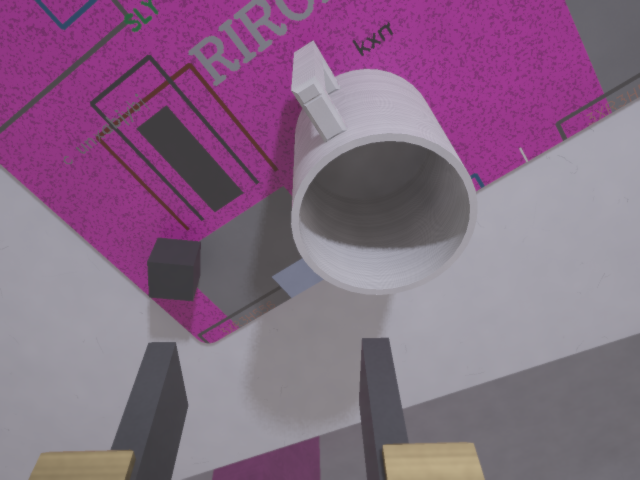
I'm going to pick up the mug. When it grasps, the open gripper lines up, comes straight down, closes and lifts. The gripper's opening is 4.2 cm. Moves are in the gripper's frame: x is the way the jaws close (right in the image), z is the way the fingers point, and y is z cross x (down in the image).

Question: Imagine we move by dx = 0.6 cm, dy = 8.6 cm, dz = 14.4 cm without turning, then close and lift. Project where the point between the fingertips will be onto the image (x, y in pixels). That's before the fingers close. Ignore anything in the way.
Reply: [304, 289]

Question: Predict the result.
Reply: The fingers miss it, and close on air.

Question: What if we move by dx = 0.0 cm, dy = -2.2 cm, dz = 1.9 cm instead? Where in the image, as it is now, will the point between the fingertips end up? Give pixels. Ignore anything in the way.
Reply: [271, 250]

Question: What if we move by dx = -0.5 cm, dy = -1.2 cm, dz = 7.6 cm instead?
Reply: [266, 182]

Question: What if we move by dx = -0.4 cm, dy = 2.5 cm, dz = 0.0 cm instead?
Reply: [260, 440]
